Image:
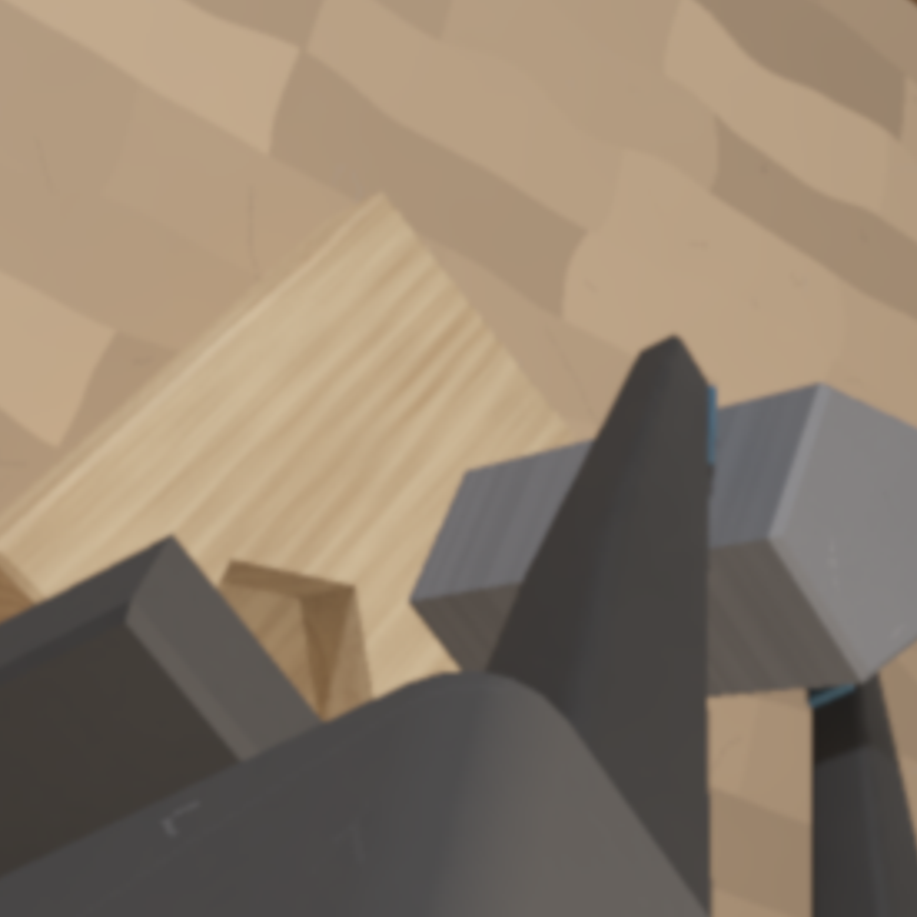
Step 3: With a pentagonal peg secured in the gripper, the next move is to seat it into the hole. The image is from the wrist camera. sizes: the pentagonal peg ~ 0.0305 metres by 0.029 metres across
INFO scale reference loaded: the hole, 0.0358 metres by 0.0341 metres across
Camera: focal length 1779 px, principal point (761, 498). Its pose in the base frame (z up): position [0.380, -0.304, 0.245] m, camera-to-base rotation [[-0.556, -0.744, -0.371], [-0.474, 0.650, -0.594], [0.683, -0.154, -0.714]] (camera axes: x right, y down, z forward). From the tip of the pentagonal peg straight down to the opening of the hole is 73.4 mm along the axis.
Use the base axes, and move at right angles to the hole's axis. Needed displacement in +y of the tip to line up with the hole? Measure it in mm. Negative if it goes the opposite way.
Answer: -4.0

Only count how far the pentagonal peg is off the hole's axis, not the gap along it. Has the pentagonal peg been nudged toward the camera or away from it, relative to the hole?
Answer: Toward it

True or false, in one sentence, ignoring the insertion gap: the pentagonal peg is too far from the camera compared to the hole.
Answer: False, it is not too far from the camera.

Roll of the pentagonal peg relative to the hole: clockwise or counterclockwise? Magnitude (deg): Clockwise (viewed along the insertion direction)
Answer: Clockwise, 2°

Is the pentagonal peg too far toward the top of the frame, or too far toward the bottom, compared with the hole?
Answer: Too far toward the top

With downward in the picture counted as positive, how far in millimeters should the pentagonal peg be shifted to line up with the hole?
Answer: +4.5 mm

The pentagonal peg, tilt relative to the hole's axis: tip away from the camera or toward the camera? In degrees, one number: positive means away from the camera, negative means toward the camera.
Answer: -4

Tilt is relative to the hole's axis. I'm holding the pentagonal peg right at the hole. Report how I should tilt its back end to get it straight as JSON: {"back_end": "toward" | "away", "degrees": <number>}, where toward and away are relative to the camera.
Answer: {"back_end": "toward", "degrees": 4}

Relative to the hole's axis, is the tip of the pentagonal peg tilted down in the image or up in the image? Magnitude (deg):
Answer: Up, 1°

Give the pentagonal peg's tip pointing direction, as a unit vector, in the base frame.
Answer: [0.05, 0.05, -1.00]

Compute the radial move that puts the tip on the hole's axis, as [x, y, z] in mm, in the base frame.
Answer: [-8.3, -4.0, 0.0]
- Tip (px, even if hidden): (507, 591)
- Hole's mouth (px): (282, 666)
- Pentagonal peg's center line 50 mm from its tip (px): (810, 539)
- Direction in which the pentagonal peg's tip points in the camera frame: [-0.73, 0.14, 0.66]
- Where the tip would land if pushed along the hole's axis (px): (230, 647)
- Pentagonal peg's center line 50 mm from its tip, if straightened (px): (786, 535)
